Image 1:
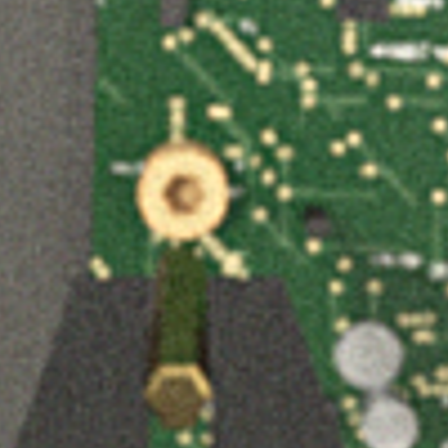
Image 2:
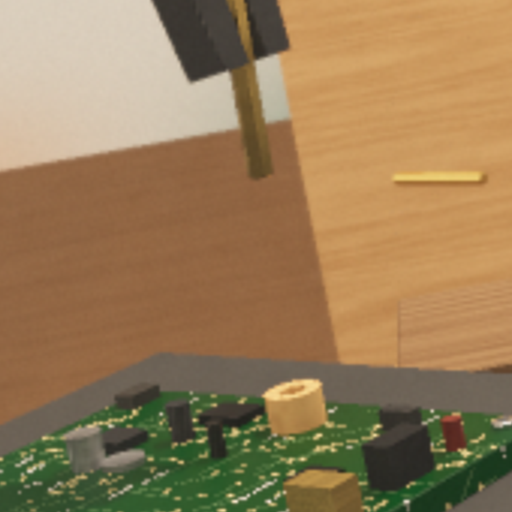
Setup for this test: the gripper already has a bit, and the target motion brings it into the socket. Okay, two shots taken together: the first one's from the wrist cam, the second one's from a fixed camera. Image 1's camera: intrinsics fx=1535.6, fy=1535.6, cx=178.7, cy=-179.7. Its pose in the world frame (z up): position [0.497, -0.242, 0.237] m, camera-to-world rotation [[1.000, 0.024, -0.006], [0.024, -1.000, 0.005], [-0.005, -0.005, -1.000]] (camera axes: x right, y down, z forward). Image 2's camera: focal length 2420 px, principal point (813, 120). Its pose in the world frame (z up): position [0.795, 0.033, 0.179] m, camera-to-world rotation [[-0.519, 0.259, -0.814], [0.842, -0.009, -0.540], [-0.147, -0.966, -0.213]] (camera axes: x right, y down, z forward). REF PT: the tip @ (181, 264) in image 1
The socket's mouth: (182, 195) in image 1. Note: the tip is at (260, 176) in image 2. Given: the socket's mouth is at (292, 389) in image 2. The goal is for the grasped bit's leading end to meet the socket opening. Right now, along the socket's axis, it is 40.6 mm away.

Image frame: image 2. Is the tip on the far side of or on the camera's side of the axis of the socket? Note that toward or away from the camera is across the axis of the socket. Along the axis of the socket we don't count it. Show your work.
Image 2: tip at (260, 176), socket at (292, 389)
Image 1: tip at (181, 264), socket at (182, 195)
Let g be the gap along the axis, d the offset away from image 2's camera, and s the offset to the right in image 2
s ≈ 2.1 mm
In image 2 it looks 38.3 mm out along the axis: 0.96 g + 0.28 d = 38.3
In image 1 it looks 0.0 mm across the axis (right is positive): -0.69 d - 0.72 s = 0.0
Solving: g = 40.5 mm, d = -2.2 mm
Answer: camera's side
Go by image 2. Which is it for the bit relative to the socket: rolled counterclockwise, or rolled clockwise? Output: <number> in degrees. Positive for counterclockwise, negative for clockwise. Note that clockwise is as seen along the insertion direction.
1
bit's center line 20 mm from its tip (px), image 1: (180, 325)
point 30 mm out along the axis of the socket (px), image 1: (182, 265)
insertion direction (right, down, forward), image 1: [0.01, 0.01, 1.00]
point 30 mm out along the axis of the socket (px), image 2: (260, 232)
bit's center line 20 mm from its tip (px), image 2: (242, 66)
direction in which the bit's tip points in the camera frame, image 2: [0.11, 0.97, 0.23]
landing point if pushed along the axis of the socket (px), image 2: (304, 390)
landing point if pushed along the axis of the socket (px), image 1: (182, 169)
